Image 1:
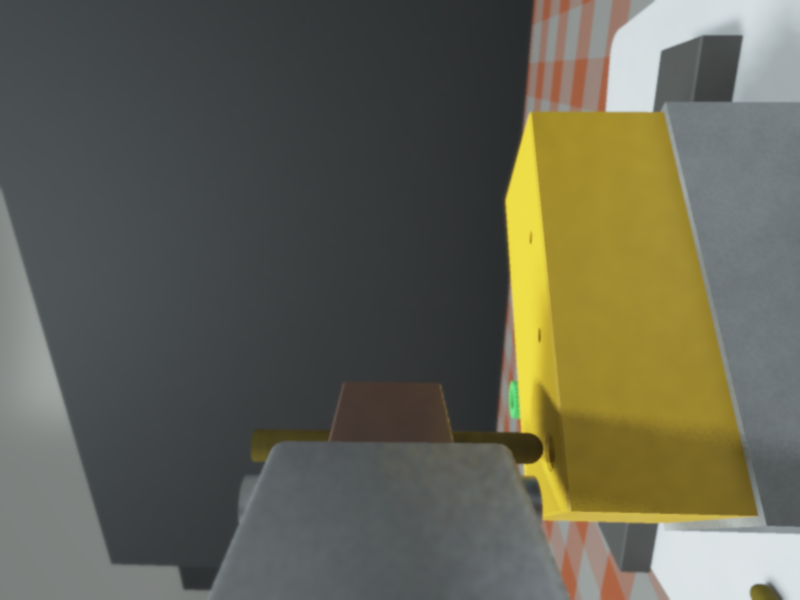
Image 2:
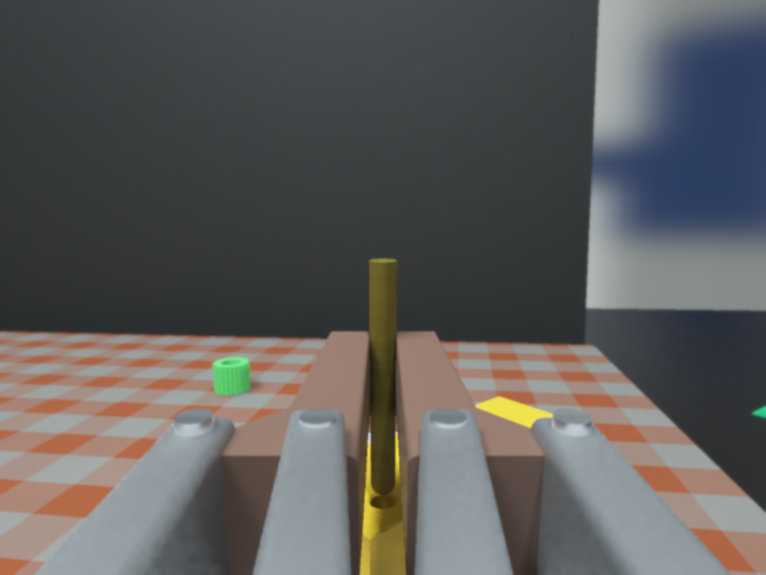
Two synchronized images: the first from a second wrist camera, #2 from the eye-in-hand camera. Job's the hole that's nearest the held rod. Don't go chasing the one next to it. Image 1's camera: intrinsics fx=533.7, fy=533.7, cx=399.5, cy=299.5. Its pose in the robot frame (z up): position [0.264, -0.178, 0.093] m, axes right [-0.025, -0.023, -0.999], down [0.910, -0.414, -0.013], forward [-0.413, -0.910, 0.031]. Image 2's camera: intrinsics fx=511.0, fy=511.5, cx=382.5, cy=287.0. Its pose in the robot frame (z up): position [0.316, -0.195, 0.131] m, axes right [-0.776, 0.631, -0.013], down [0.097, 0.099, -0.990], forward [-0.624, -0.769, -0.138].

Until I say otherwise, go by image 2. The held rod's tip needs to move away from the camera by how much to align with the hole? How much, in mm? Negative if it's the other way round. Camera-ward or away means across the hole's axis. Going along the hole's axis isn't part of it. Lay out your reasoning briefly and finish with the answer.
Image 2: tip at (383, 492), hole at (382, 500)
Image 1: tip at (542, 448), hole at (549, 451)
Let g be the gap along the axis, d the offset away from image 2's camera, and s the offset to the right in image 2
s ≈ 0.0 mm
In image 2 it looks 1.5 mm out along the axis: 0.86 g + 0.51 d = 1.5
In image 1 it looks -0.6 mm across the axis (down is positive): -0.5 d - 0.87 s = -0.6
Solving: g = 1.0 mm, d = 1.2 mm
Answer: -1.2

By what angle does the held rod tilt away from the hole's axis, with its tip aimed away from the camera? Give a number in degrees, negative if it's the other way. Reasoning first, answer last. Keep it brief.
Tip at (383, 492)
50 mm back along its center line: (383, 276)
If it were straight, that would be at (379, 275)
The difference has a component of 1.2 px closer to the camera
At about 0.55 px/mm, that's 1.2 / 0.55 = 2.2 mm
Its tail end leans asin(2.2 / 50) = 3° that way, so its tip points farther from the camera
Answer: 3

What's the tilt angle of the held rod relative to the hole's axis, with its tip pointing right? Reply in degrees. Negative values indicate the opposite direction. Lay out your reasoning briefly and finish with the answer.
Tip at (383, 492)
50 mm back along its center line: (383, 276)
If it were straight, that would be at (379, 275)
The difference has a component of 3.0 px right
At about 4.69 px/mm, that's 3.0 / 4.69 = 0.6 mm
Its tail end leans asin(0.6 / 50) = 1° that way, so its tip points left
Answer: -1
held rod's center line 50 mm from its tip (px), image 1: (273, 445)
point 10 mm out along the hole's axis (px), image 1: (495, 450)
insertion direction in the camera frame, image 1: [1.00, 0.01, -0.03]
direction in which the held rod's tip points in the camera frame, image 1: [1.00, 0.02, 0.01]
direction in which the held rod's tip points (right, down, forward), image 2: [0.00, 0.98, 0.18]
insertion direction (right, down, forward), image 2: [0.01, 0.99, 0.14]
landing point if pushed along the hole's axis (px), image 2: (383, 497)
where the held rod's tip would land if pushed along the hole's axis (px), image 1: (548, 448)

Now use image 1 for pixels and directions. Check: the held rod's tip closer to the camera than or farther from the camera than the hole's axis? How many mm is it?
farther, 1.0 mm

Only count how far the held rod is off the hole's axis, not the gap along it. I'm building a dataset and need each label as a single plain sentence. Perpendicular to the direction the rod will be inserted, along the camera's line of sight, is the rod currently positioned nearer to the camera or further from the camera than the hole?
It is positioned further from the camera.
